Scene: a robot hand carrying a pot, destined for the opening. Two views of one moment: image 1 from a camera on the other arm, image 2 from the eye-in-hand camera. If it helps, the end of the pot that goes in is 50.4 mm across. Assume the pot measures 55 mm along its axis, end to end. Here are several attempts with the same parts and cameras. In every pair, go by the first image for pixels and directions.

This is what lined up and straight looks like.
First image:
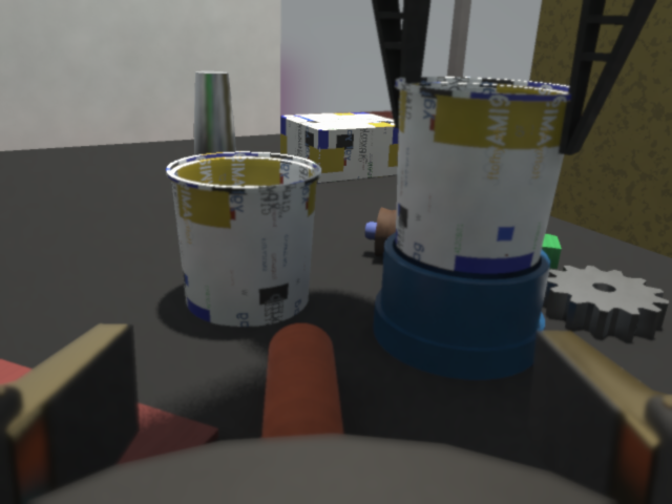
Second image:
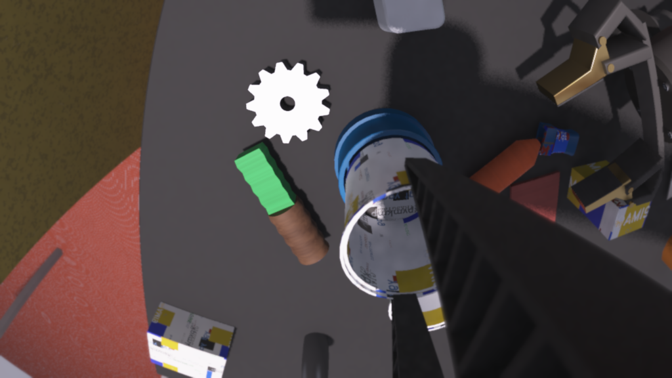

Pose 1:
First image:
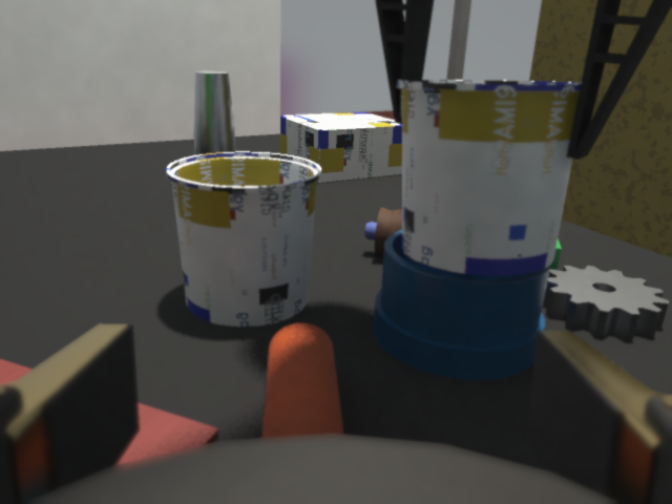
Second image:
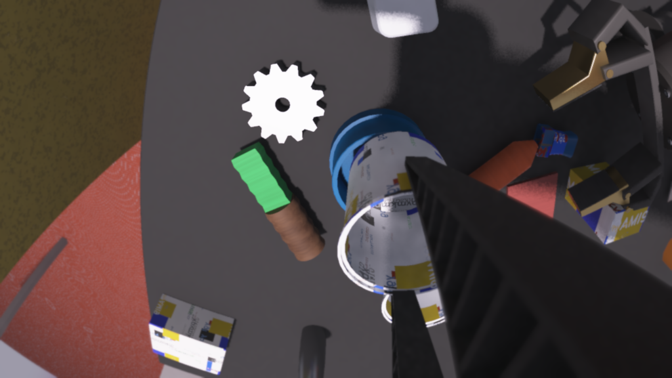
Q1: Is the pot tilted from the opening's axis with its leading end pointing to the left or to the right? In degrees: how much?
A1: 2° right

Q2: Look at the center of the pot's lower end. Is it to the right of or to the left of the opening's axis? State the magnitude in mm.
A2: 3.5 mm right

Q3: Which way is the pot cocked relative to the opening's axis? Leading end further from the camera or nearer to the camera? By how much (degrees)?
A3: 3° nearer
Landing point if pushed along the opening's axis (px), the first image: x=474, y=258
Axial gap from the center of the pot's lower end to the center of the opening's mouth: 3.0 mm
